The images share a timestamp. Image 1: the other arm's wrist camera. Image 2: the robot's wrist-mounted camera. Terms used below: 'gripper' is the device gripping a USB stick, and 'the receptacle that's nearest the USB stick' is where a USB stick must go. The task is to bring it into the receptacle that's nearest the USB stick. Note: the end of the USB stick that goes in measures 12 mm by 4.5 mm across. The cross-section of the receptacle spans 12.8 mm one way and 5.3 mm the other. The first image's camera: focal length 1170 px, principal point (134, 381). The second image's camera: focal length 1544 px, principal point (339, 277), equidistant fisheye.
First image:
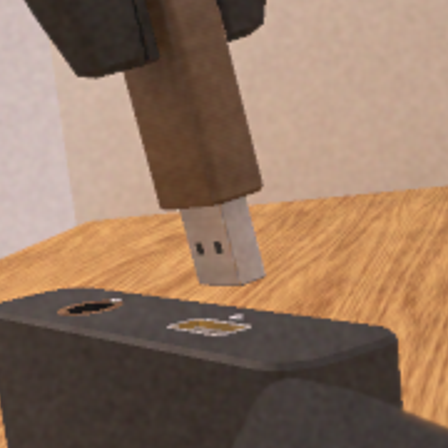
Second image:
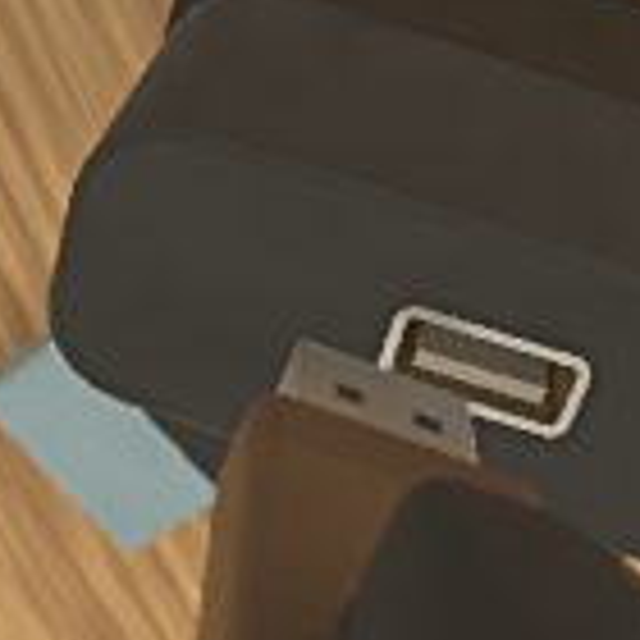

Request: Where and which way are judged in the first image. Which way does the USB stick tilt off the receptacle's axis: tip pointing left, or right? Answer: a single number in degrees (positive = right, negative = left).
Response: 8
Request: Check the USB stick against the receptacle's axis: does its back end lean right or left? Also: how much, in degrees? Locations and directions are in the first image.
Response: Left, 8°
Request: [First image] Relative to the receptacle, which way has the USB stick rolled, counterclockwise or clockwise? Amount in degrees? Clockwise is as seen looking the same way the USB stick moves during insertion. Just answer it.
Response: Clockwise, 6°
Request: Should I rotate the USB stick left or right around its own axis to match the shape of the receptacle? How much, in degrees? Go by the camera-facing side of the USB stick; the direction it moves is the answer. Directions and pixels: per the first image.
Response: Right, 6°
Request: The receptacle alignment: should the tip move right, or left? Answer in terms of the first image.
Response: Left
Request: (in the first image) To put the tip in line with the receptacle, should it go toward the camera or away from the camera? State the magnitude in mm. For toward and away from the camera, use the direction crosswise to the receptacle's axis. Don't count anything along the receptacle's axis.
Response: Away, 6 mm
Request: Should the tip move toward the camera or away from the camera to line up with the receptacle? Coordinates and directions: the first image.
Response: Away
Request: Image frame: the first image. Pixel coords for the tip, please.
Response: (232, 281)
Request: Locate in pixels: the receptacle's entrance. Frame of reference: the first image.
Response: (208, 326)
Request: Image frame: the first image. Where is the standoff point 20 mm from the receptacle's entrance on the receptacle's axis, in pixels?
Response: (192, 194)
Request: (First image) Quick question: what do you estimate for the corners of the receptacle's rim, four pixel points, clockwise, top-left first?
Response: (170, 326), (197, 319), (248, 327), (220, 335)
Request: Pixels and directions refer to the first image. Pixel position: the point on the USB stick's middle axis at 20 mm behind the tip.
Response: (196, 145)
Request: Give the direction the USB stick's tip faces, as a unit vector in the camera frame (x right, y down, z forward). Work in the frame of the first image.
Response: [0.27, 0.94, 0.22]
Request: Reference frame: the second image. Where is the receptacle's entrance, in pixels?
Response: (483, 372)
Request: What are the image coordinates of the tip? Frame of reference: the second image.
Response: (372, 395)
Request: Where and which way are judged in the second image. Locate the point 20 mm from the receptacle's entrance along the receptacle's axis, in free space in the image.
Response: (471, 547)
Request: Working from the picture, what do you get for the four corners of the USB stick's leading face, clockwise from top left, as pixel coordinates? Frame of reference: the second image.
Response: (300, 335), (469, 398), (441, 453), (275, 392)
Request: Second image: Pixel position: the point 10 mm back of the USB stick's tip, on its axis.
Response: (375, 473)
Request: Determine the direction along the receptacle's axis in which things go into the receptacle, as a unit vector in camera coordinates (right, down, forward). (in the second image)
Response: [0.12, -0.47, 0.88]
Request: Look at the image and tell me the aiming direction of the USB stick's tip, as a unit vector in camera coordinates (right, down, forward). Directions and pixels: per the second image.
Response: [0.00, -0.40, 0.92]
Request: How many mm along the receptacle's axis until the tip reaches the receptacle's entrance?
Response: 8 mm
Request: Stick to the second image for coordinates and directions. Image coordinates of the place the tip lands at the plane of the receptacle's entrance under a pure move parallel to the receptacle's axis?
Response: (383, 338)
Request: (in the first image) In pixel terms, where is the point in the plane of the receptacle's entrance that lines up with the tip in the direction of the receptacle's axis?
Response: (237, 332)
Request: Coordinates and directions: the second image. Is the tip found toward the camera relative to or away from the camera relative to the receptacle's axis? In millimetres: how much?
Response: Toward, 2 mm
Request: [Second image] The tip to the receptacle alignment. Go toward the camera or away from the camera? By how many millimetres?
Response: Away, 2 mm
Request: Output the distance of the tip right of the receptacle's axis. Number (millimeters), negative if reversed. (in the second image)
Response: -7
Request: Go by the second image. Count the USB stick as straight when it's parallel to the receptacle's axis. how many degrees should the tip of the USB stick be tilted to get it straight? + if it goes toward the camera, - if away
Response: +5°
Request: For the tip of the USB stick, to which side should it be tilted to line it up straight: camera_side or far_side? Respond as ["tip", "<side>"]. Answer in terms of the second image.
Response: ["tip", "camera_side"]
